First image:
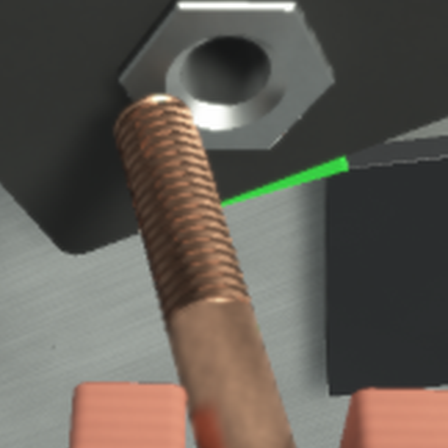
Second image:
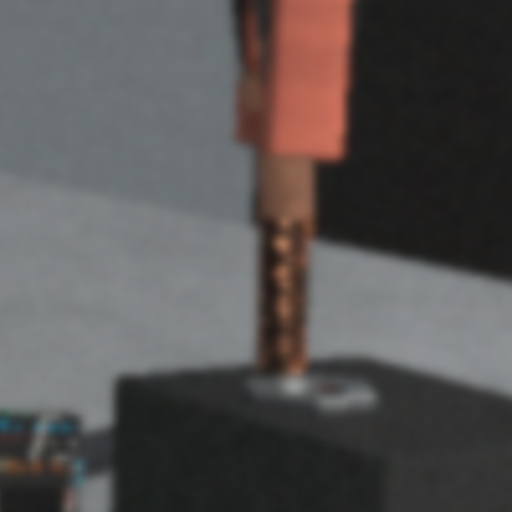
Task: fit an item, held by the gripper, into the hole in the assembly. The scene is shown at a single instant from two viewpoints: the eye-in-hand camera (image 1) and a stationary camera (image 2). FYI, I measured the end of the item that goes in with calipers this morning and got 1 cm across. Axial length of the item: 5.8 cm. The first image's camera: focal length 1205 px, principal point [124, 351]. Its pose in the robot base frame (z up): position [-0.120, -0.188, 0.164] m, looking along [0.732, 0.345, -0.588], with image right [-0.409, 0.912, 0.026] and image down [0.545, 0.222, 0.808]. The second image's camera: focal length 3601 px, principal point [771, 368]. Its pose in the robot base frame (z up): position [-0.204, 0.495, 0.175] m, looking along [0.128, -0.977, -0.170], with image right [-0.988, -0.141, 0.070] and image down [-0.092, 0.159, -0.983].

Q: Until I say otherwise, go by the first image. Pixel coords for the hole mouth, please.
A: [226, 83]

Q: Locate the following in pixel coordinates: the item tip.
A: [152, 122]

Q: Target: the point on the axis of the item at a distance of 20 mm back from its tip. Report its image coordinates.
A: [189, 251]

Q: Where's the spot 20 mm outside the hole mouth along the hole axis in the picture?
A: [240, 207]

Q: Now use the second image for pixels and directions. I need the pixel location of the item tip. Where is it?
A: [280, 367]

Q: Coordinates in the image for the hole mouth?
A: [310, 387]

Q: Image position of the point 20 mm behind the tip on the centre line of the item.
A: [283, 264]

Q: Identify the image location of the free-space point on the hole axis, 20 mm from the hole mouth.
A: [315, 279]

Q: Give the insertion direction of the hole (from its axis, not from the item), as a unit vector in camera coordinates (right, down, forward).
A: [-0.07, 0.98, 0.17]

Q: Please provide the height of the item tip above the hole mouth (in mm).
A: 2.0

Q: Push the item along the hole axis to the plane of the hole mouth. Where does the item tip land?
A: [280, 378]

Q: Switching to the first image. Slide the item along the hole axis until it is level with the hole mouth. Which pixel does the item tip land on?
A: [152, 111]

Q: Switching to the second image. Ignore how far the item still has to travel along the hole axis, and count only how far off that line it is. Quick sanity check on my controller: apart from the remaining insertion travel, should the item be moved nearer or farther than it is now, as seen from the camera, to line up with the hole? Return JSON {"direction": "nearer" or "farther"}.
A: {"direction": "nearer"}

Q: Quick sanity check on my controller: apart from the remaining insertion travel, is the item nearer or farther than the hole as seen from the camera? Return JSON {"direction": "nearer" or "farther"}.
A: {"direction": "farther"}

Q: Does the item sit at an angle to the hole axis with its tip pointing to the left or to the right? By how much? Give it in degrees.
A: 1° right

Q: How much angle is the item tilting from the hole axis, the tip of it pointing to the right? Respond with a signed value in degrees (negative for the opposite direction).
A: 1

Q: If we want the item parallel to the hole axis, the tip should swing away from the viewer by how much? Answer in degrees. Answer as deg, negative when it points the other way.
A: -10

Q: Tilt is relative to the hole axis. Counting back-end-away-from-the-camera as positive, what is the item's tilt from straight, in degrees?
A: -10 degrees

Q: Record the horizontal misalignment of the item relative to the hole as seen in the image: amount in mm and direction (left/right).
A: 5.6 mm left

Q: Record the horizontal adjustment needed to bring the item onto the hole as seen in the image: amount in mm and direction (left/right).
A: 5.6 mm right

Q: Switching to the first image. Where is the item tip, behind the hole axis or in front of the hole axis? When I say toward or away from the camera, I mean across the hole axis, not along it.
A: Behind

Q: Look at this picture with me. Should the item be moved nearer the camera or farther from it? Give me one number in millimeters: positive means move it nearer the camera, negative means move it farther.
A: +3.3 mm
